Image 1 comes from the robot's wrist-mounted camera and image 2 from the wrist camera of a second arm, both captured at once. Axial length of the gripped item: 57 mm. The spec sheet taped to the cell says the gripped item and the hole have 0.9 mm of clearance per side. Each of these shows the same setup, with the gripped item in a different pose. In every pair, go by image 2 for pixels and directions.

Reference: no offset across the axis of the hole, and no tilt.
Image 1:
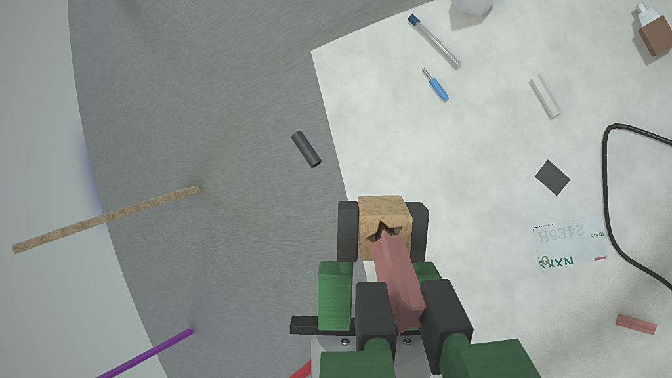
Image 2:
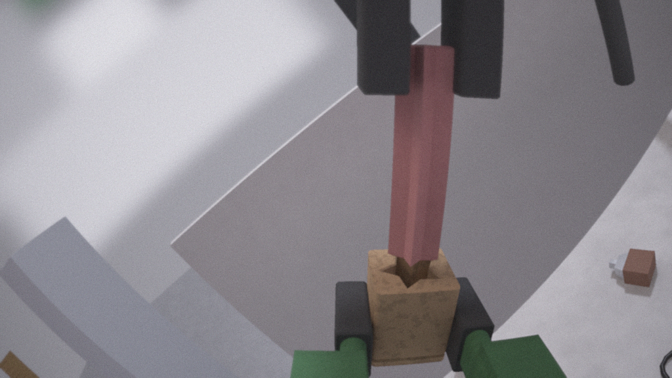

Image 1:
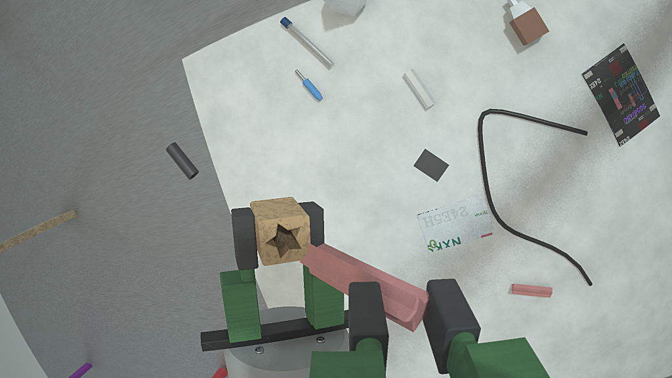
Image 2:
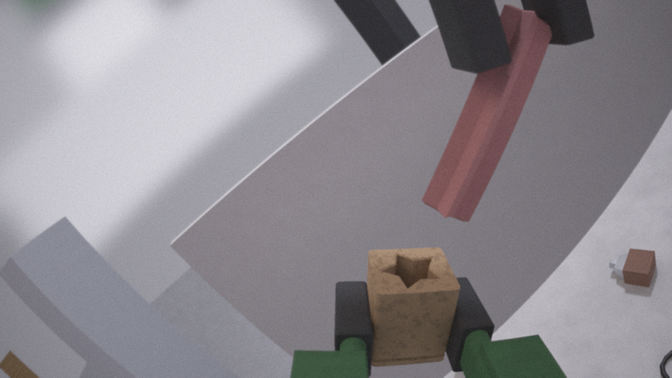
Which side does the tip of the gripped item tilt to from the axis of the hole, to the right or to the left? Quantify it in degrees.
left, 20°
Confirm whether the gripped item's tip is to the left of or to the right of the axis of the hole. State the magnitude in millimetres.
right, 7.2 mm
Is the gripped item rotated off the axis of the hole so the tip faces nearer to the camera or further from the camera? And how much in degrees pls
nearer, 7°
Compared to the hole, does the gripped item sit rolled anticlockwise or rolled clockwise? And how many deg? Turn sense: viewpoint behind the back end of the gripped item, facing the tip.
0°
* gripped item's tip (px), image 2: (444, 210)
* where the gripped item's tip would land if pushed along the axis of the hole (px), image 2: (436, 267)

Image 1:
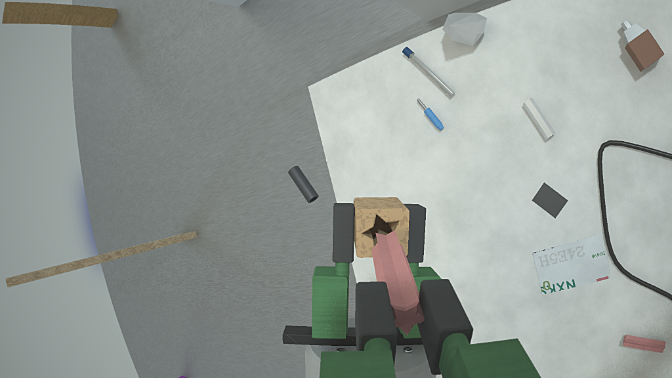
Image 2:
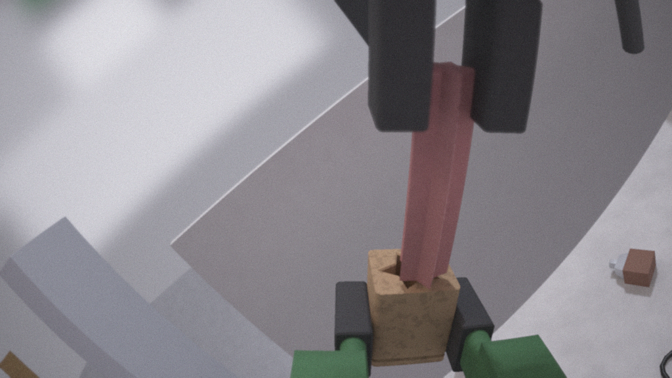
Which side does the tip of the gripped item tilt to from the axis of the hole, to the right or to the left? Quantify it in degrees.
left, 2°
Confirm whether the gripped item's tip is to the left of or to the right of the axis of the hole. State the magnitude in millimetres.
right, 2.7 mm
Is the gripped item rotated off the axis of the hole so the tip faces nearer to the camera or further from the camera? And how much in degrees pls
further, 8°
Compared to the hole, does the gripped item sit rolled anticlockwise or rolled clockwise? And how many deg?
anticlockwise, 26°
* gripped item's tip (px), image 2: (420, 273)
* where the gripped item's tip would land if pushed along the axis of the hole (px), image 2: (420, 276)

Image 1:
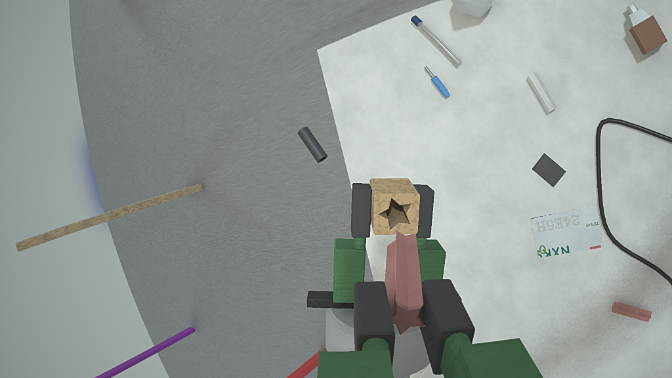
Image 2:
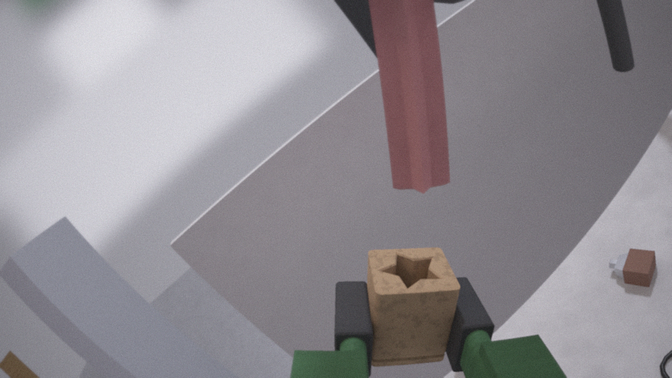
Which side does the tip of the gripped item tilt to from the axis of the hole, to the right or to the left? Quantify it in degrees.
right, 8°
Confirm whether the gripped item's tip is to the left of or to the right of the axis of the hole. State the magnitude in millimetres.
right, 0.3 mm
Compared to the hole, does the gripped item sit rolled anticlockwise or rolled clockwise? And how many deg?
anticlockwise, 10°
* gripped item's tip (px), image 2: (420, 184)
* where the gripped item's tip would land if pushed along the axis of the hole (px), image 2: (412, 275)
